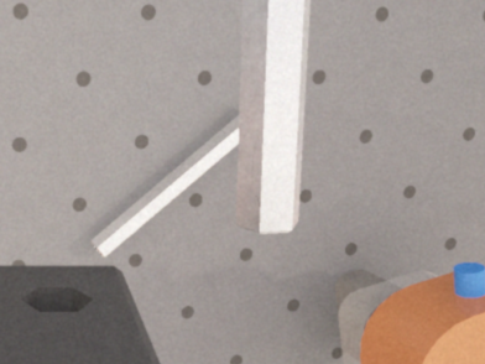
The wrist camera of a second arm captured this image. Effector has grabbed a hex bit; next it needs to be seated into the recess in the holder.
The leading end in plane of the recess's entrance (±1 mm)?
No

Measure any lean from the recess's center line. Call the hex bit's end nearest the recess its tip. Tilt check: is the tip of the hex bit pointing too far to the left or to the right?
right

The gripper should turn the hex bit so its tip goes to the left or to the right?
So the tip goes to the left.
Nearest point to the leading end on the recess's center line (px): (58, 249)
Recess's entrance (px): (57, 299)
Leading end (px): (266, 226)
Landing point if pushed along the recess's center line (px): (262, 271)

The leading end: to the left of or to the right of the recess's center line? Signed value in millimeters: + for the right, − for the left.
23.9

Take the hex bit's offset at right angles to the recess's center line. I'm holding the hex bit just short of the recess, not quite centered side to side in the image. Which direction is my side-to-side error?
Rightward.
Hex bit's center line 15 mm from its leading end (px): (272, 105)

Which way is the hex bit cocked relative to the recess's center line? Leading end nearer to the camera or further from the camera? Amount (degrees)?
1° further

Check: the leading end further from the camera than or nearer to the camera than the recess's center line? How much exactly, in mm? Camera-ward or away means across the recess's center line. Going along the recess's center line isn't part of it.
14.7 mm further

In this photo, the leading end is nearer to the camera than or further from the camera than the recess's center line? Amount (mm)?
14.7 mm further
